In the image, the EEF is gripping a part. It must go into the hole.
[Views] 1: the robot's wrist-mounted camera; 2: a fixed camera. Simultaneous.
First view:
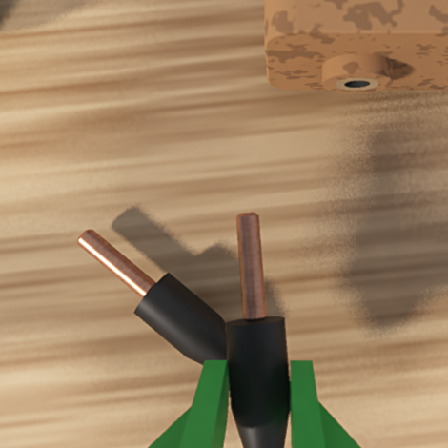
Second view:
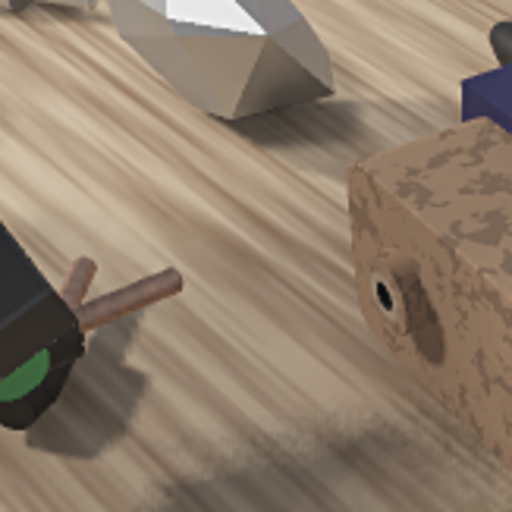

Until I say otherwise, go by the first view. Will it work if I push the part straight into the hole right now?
No. Tilt the part's tail end 4.8° left, pivoting on its tip. Move the part 19.6 mm right and 2.3 mm away from the camera. Then guide it straight in.
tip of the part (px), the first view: [247, 213]
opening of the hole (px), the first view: [357, 84]
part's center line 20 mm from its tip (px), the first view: [256, 333]
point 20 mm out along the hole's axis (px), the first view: [359, 193]
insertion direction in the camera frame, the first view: [0.00, -0.99, 0.15]
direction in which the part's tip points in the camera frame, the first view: [-0.08, -0.98, 0.16]
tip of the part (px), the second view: [178, 278]
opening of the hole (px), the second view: [384, 296]
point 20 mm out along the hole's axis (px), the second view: [261, 344]
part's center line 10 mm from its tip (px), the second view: [117, 303]
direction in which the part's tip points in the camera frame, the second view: [0.78, -0.38, 0.51]
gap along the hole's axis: 23.5 mm
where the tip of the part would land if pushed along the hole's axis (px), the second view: [319, 226]
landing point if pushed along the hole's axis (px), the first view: [248, 81]

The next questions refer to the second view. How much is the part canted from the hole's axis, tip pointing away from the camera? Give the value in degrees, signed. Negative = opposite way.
4.0

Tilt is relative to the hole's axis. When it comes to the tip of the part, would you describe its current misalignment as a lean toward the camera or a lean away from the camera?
Away

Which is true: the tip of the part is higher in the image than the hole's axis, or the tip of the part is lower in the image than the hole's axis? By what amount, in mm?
higher, 13.2 mm

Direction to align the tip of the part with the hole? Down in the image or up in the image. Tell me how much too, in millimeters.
down, 13.2 mm
